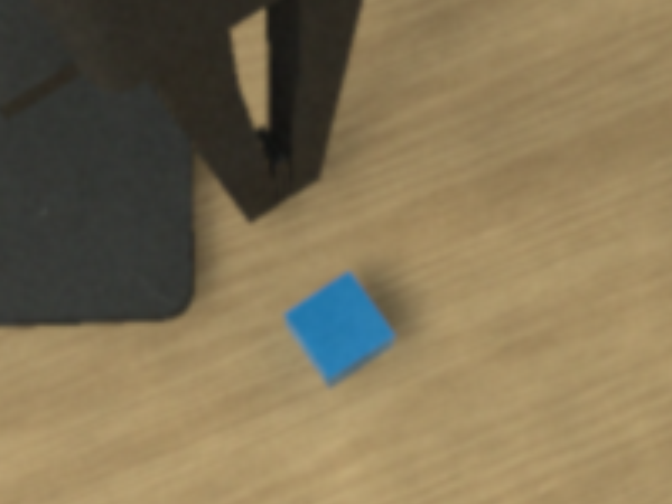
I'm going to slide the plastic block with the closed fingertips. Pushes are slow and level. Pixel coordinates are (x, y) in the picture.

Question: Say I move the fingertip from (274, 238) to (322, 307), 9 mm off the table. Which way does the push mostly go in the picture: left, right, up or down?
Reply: down

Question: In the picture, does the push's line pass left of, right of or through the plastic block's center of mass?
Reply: Through it

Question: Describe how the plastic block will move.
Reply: It slides along with almost no turn.
